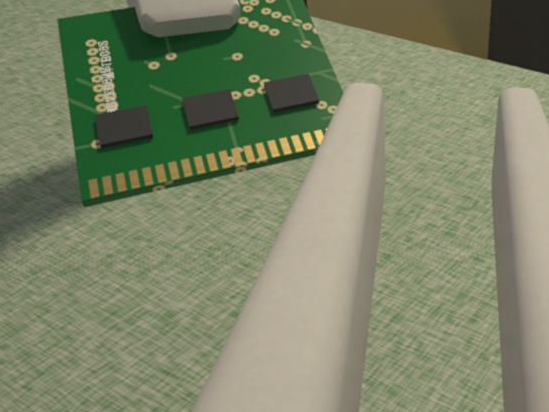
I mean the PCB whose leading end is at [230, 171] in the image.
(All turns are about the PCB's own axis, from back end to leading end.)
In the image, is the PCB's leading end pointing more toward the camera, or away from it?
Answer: Toward

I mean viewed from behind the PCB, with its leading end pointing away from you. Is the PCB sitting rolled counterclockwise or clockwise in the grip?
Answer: Clockwise
